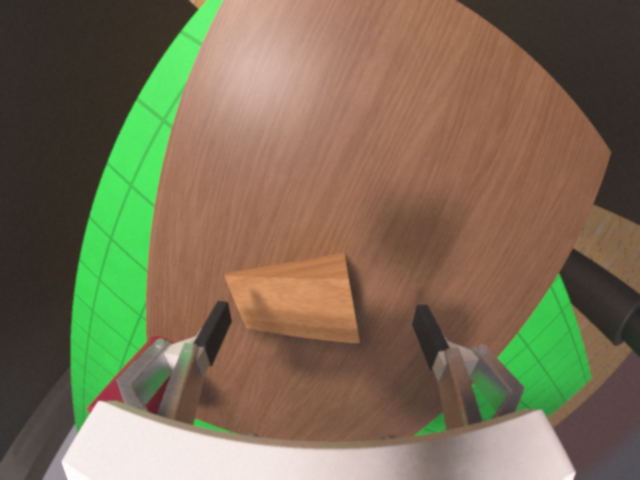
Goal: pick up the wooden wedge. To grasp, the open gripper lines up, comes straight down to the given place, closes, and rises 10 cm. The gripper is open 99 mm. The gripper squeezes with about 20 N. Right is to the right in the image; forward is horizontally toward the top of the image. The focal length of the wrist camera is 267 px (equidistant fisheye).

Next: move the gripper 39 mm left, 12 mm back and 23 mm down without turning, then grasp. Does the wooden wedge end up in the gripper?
No

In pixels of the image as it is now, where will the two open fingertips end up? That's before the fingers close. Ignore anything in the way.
(190, 301) and (339, 310)

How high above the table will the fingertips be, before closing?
21 mm
